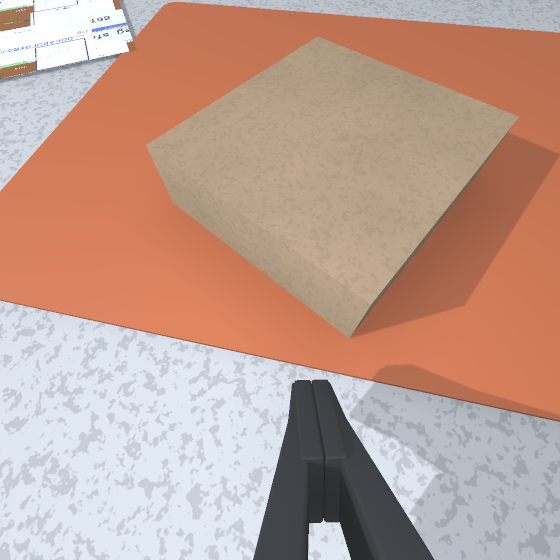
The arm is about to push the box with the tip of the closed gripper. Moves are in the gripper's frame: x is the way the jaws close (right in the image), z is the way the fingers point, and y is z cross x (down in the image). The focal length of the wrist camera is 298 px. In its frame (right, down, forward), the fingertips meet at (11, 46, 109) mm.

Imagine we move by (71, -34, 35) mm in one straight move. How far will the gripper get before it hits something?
All the way

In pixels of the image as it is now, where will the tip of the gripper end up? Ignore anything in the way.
(462, 282)
